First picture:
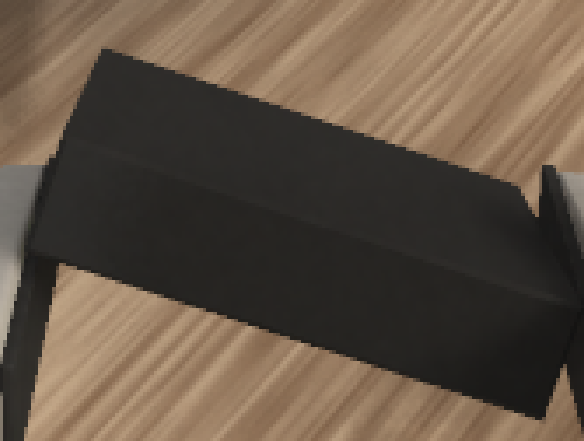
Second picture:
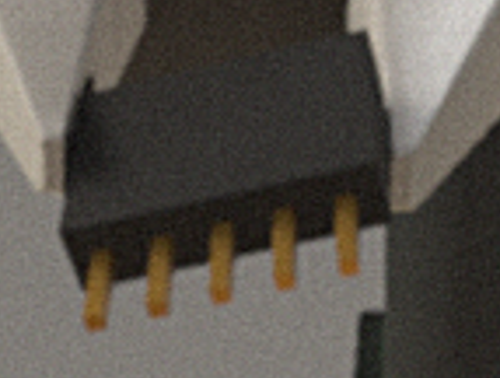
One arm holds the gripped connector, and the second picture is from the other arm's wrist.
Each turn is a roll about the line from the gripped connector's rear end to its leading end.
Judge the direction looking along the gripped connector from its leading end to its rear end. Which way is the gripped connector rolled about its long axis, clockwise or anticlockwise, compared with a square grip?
Anticlockwise
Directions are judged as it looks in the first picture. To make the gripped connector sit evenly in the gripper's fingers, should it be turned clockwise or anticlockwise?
Anticlockwise
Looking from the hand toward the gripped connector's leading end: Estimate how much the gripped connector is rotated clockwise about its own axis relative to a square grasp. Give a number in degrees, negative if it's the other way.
17.7
